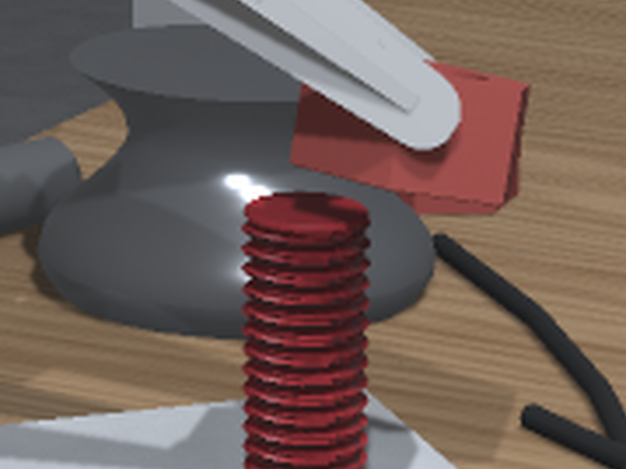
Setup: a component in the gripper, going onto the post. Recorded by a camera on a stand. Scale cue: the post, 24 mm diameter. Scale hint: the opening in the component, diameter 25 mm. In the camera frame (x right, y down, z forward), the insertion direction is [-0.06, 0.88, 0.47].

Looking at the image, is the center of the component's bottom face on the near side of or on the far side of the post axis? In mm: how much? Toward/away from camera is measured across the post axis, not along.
Hard to tell from this view: somewhere between 8 mm to the near side and 3 mm to the far side. I'd look again from closer, or from another side.
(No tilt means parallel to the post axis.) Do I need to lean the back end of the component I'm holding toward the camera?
Yes.
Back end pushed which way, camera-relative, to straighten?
Toward the camera.
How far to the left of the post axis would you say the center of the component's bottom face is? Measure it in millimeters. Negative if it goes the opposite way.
-17
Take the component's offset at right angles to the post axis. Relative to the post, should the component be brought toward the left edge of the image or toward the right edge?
It should be brought toward the left edge.
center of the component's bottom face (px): (402, 180)
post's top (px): (306, 207)
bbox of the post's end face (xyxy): [247, 191, 366, 224]
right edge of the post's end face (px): (366, 210)
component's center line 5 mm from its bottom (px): (407, 152)
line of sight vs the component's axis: 84°
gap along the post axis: 7 mm
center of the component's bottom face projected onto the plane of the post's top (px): (402, 218)
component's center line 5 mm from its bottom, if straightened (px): (403, 153)
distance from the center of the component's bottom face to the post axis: 18 mm
